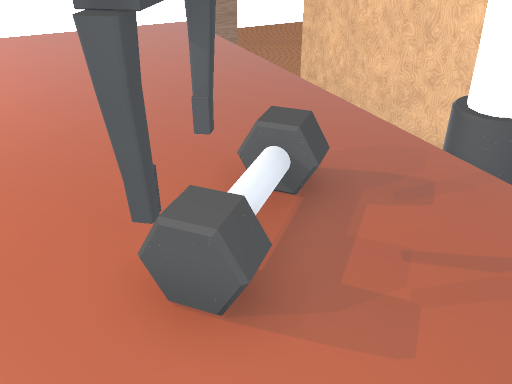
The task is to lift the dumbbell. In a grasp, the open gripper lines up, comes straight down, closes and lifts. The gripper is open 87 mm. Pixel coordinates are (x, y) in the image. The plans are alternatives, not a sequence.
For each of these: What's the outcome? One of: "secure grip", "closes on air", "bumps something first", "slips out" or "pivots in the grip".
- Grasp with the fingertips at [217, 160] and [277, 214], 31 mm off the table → slips out
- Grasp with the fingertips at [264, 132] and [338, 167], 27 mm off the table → slips out
